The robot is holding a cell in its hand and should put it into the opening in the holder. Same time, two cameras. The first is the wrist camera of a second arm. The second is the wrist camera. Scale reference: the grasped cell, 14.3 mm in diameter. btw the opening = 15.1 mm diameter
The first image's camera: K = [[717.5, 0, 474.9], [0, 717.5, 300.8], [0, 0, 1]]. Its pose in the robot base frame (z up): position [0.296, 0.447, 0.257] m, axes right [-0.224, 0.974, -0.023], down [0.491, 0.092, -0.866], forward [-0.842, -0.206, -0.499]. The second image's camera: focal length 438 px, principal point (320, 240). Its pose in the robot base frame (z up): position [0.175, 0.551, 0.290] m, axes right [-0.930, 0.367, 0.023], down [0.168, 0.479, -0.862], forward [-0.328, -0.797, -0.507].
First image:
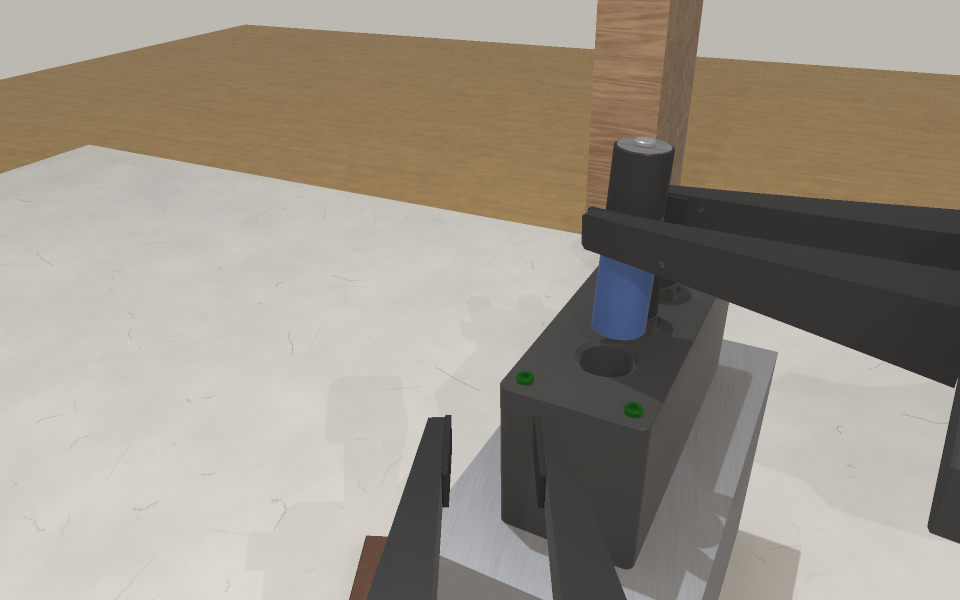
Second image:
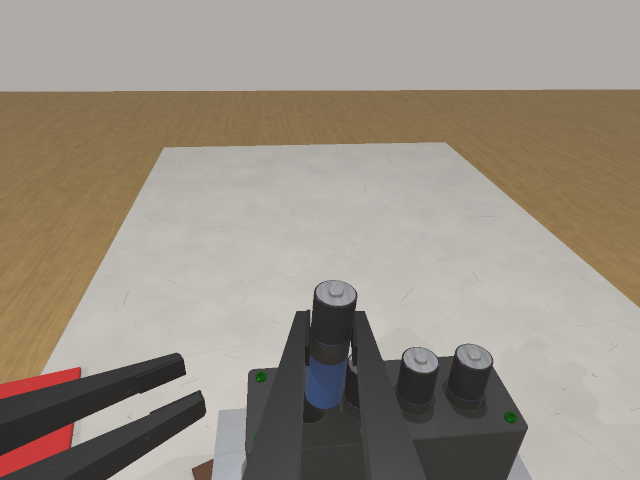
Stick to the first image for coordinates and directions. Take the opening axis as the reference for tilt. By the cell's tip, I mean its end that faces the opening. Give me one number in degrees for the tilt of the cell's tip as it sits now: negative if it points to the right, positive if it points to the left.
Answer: +3°
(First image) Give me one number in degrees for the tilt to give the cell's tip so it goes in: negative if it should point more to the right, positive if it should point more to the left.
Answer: -3°
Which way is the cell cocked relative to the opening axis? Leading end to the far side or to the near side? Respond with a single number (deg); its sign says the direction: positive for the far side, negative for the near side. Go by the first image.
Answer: -2
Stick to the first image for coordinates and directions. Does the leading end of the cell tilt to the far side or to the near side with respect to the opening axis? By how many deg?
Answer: Near side, 2°
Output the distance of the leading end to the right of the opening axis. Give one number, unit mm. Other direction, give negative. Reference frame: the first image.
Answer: 2.3
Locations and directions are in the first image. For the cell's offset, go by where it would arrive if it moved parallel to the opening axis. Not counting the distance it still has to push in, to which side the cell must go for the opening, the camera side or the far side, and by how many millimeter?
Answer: To the camera side, 5.1 mm.
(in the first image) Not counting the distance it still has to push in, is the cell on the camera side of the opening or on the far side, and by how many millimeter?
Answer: On the far side, 5.1 mm.
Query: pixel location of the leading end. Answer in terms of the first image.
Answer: (618, 327)
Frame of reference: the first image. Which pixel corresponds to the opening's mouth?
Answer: (606, 357)
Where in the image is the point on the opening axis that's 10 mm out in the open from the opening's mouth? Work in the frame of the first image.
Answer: (609, 326)
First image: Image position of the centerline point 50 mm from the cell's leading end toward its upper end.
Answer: (644, 144)
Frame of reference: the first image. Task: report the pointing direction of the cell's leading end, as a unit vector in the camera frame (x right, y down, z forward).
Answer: [-0.03, 0.88, 0.48]
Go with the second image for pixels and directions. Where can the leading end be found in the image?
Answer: (323, 393)
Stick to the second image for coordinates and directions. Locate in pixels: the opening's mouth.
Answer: (308, 404)
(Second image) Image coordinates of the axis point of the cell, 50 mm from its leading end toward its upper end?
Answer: (335, 292)
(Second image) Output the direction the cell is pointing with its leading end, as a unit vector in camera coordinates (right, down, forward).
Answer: [-0.08, 0.84, 0.53]
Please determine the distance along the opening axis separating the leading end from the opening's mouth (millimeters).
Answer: 6.7 mm
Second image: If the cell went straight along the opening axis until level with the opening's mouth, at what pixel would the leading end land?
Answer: (323, 405)
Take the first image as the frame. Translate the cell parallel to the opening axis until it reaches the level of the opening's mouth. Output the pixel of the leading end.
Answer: (616, 348)
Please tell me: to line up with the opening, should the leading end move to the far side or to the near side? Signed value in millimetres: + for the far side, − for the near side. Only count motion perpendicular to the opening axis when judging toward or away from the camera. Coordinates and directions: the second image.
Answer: 0.1
